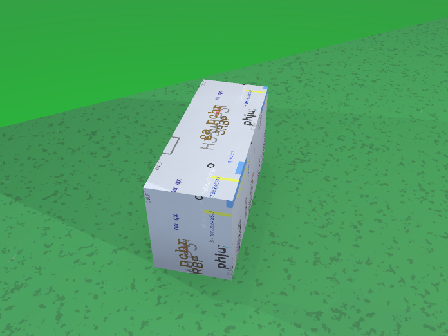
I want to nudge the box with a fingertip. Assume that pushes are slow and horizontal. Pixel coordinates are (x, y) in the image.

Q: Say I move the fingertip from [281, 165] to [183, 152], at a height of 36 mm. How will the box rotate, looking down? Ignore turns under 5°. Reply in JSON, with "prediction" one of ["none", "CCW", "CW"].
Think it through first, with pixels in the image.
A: In the image, it goes mostly left.
The center of mass is at [215, 169].
The push's line passes above the center of mass.
Pushing left, above the center of mass, turns it counterclockwise.
Answer: {"prediction": "CCW"}
